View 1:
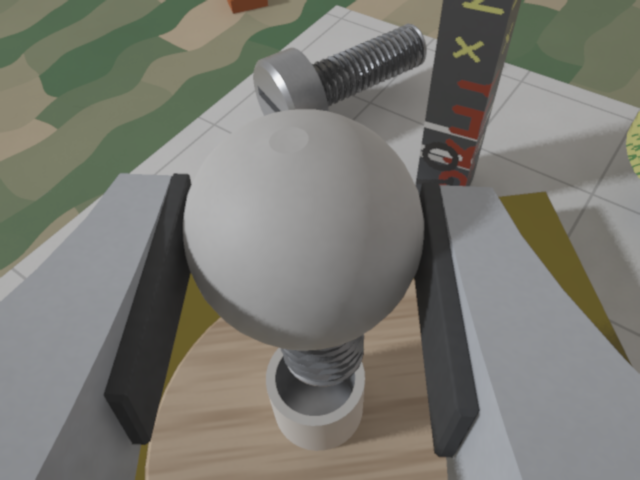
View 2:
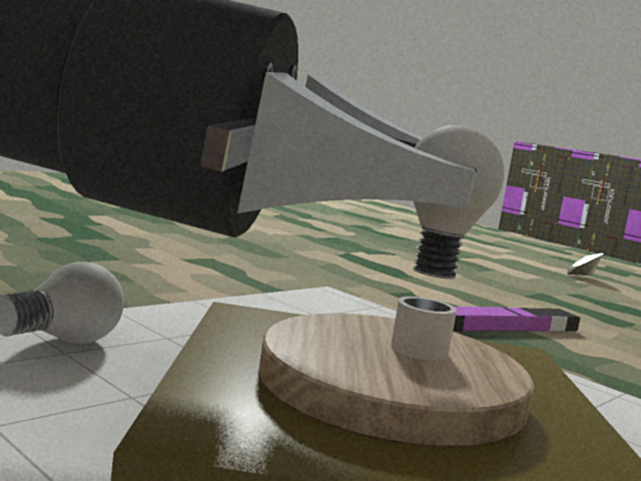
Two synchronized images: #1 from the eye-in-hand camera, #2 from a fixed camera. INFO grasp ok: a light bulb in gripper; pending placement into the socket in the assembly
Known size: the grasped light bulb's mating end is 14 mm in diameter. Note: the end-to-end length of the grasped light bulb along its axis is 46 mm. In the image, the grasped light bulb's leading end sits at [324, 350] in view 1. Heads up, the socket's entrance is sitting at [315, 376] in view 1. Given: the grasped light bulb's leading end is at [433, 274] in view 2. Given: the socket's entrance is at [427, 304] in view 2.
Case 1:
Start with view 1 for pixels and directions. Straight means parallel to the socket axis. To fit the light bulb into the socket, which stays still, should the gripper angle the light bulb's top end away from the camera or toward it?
Angle the top end 2 degrees toward the camera.
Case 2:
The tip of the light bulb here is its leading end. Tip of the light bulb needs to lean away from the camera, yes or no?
Yes
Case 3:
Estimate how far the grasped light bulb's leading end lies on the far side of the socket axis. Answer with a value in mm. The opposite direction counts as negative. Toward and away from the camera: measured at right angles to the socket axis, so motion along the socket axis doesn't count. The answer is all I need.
0
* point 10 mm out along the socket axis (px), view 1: [312, 352]
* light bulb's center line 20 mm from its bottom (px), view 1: [312, 282]
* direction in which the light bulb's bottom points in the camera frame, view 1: [0.10, 0.62, 0.78]
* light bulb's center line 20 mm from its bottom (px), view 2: [447, 210]
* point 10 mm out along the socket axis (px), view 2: [432, 273]
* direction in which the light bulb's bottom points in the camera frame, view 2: [-0.18, 0.98, 0.12]
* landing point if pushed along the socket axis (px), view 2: [428, 306]
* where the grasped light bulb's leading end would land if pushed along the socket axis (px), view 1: [325, 374]
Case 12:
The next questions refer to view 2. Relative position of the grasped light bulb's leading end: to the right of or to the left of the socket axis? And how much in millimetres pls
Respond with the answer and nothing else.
0 mm
